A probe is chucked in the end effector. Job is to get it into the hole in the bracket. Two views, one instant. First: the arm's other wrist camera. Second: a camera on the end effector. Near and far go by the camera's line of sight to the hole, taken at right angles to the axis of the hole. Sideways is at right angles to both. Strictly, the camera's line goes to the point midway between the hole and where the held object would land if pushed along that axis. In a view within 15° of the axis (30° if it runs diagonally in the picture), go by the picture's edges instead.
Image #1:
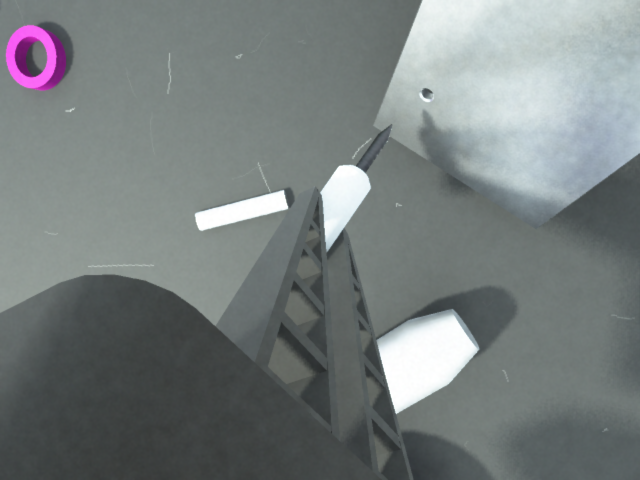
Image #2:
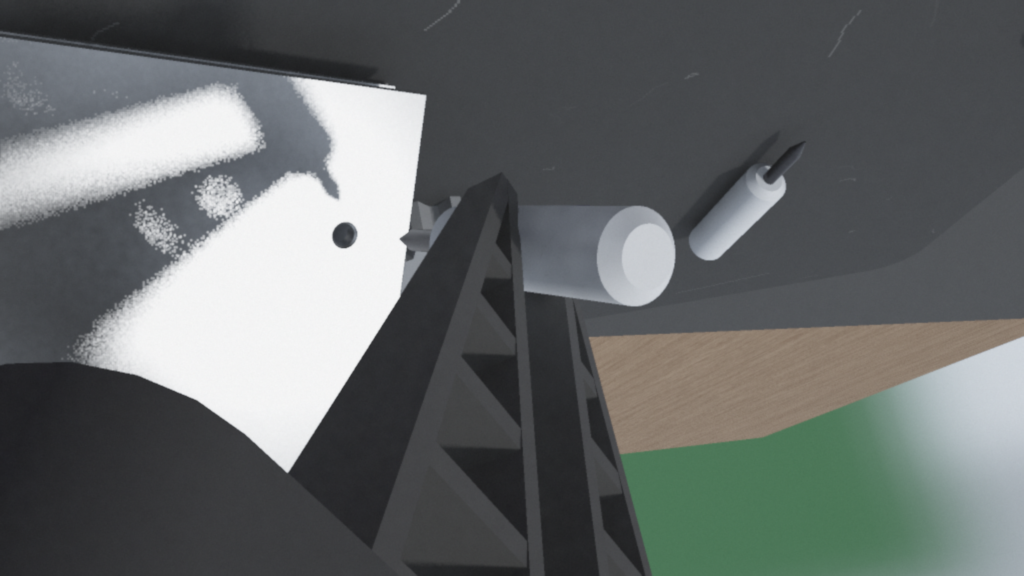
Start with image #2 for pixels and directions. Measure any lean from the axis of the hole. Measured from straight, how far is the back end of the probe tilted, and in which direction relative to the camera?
5°, toward the camera
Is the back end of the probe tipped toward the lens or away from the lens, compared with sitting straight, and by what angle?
Toward the lens, 5°
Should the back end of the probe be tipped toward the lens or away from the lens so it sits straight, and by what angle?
Away from the lens, 5°
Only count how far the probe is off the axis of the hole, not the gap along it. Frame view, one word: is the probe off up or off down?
up
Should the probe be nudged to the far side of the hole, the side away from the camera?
No
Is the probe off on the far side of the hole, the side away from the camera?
Yes
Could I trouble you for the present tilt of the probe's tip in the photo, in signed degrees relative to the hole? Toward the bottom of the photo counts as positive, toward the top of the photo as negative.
+9°
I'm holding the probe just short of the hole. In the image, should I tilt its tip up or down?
Up
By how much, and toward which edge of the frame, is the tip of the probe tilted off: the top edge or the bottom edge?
9° toward the bottom edge
